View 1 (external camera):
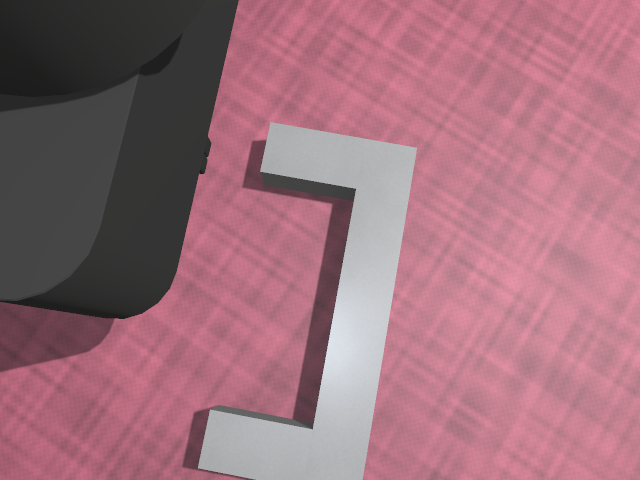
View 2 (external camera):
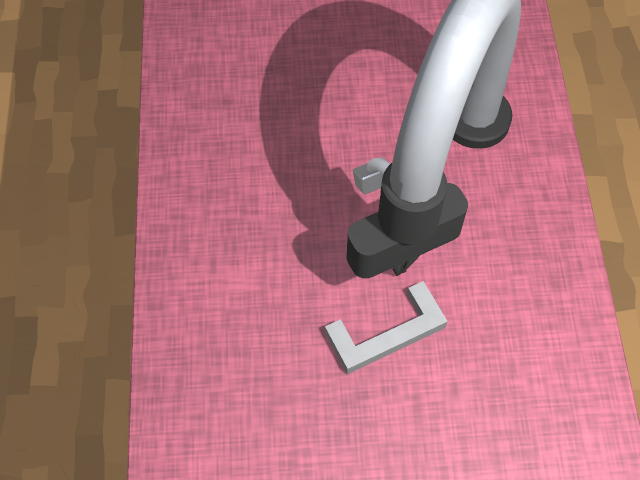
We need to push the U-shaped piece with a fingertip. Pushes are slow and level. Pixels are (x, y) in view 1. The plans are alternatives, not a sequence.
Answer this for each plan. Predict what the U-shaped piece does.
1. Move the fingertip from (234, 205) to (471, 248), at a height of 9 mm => It slides, and turns clockwise by about 35° (seen from above).
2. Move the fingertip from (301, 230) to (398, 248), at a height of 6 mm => It slides, and turns clockwise by about 20° (seen from above).
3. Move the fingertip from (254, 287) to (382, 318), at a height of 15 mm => It slides along with almost no turn.
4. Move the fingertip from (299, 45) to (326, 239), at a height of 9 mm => It slides along with almost no turn.
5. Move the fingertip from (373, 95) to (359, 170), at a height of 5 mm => It slides along with almost no turn.
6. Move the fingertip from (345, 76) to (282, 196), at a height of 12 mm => It slides, and turns counterclockwise by about 10° (seen from above).
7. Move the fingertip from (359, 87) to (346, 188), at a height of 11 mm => It slides along with almost no turn.
